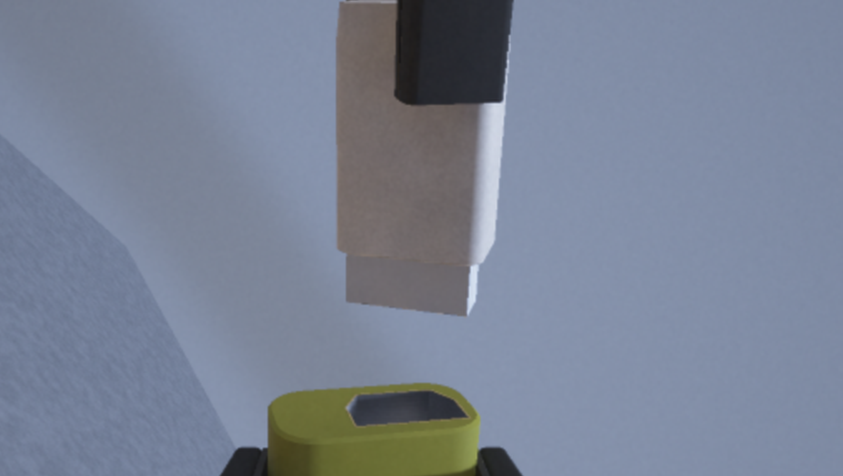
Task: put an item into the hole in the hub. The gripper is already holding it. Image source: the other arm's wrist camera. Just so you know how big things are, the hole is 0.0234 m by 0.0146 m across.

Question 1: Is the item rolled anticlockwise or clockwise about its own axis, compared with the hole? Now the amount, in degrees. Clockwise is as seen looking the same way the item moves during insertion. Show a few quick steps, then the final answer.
Across its tip, its midline runs from x=357, y=290 to x=474, y=303
Matched to the hole, that would run from x=356, y=301 to x=471, y=292
So it's rolled about 31° clockwise
So: 31° clockwise
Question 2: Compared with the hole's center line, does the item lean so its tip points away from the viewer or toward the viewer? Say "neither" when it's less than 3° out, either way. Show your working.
If it were straight, the item would be seen about 73° from end-on
It's seen about 69° from end-on
Its back end leans 73 - 69 = 4° toward the viewer, so its tip points away from the viewer
So: Away
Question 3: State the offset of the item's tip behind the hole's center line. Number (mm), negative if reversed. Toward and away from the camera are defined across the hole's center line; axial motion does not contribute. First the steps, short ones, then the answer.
Tip at x=414, y=296, hole at x=403, y=406
Gap along the axis ≈ 25.5 mm
Pushed straight in, it lands at x=407, y=417
Its miss has a component of 10.8 px toward the viewer
Scale that way ≈ 2.08 px/mm
Offset = 10.8 / 2.08 = 5.2 mm
So: -5.2
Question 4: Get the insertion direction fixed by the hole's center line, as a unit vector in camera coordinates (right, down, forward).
[-0.03, 0.93, 0.36]
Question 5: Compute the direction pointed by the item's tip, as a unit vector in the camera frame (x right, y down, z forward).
[-0.01, 0.91, 0.42]
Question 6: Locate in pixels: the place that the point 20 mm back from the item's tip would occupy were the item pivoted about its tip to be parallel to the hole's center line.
x=420, y=191
